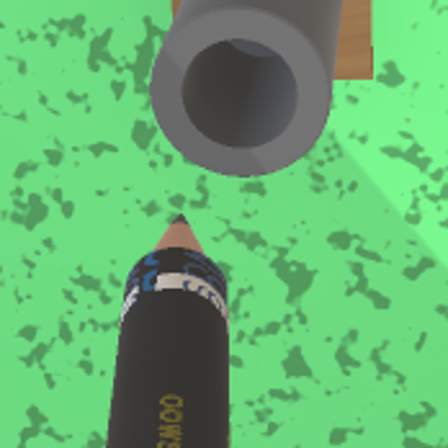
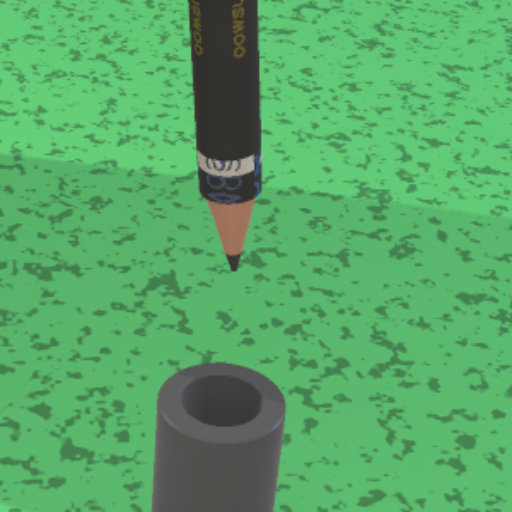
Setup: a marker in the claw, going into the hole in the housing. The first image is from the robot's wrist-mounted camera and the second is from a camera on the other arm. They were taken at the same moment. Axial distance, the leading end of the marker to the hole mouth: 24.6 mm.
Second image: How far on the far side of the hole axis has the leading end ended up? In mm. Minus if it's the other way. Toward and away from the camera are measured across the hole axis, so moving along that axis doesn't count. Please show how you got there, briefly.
The second image: leading end at [234, 269], hole at [222, 400]
The first image: leading end at [180, 218], hole at [239, 94]
Let g be the gap along the axis, d the offset away from the second image's camera, and s the offset to the right in the second image
s ≈ 0.1 mm
In the second image it looks 24.6 mm out along the axis: 0.78 g + 0.62 d = 24.6
In the first image it looks 16.5 mm out along the axis: 0.37 g + 0.88 d - 0.3 s = 16.5
Solving: g = 24.9 mm, d = 8.3 mm
So: 8.3

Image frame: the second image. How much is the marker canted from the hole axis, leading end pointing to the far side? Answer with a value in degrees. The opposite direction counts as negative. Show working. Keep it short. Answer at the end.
If it were straight, the marker would be seen about 57° from end-on
It's seen about 55° from end-on
Its rear end leans 57 - 55 = 2° to the near side, so its leading end points to the far side
So: 2

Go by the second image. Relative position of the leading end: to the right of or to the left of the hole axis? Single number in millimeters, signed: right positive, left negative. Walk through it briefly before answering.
Leading end at [234, 269], hole at [222, 400]
Gap along the axis ≈ 24.6 mm
Pushed straight in, it lands at [224, 373]
Its miss has a component of 0.6 px right
Scale that way ≈ 5.11 px/mm
Offset = 0.6 / 5.11 = 0.1 mm
So: 0.1
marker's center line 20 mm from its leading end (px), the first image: [175, 302]
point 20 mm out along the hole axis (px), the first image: [223, 151]
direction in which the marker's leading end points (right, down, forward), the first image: [0.04, -0.32, 0.95]
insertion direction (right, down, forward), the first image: [0.15, -0.29, 0.94]
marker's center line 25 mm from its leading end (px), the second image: [229, 154]
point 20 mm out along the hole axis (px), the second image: [229, 315]
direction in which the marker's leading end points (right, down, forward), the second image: [0.04, 0.82, 0.57]
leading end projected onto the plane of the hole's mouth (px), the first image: [204, 140]
